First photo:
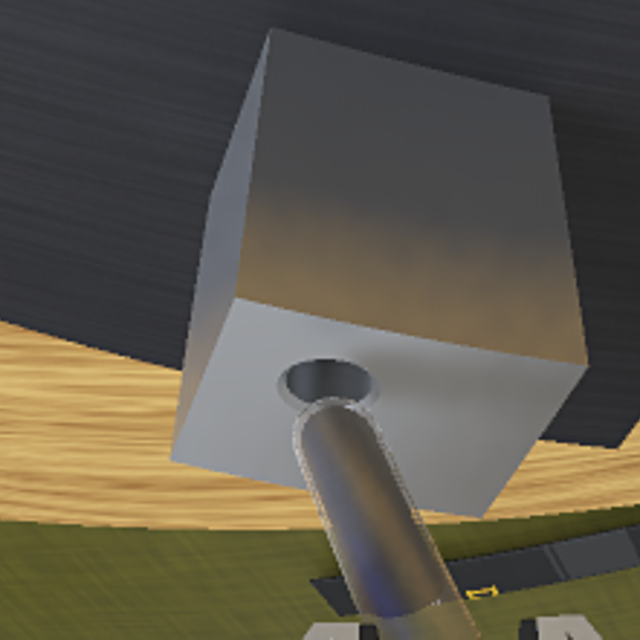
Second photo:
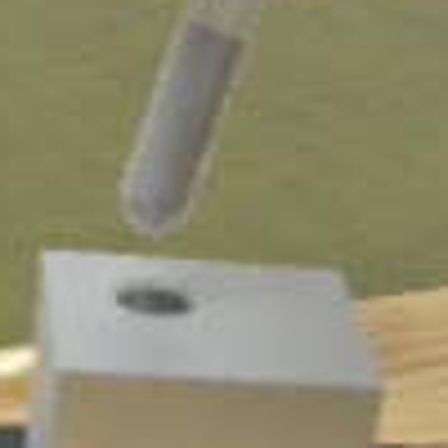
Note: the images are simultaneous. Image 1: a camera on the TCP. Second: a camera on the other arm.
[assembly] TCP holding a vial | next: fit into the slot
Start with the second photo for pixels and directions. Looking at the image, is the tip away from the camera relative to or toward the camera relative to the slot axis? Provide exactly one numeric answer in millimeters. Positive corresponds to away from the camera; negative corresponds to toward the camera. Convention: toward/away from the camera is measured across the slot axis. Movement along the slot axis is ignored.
4

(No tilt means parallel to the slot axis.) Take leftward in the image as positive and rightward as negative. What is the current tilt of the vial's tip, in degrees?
14°

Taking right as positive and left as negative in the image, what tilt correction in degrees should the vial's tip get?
14°

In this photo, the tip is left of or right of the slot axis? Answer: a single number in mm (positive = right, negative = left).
-2

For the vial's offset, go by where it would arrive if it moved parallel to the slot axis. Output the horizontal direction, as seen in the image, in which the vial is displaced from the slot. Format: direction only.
left

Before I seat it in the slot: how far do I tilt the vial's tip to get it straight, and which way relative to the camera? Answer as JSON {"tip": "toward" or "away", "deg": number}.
{"tip": "away", "deg": 13}

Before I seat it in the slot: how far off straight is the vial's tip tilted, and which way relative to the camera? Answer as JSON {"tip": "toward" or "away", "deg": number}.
{"tip": "toward", "deg": 13}
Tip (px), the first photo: (324, 409)
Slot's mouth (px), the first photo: (328, 389)
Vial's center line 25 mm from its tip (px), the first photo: (408, 603)
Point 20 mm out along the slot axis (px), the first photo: (321, 548)
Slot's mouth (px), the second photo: (155, 297)
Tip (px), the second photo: (144, 231)
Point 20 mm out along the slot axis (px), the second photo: (172, 132)
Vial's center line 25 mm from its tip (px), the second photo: (218, 23)
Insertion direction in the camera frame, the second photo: [-0.15, 0.83, 0.53]
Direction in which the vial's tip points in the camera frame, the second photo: [-0.37, 0.88, 0.29]
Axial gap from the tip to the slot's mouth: 6 mm
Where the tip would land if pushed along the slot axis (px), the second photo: (139, 280)
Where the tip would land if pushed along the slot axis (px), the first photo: (326, 362)
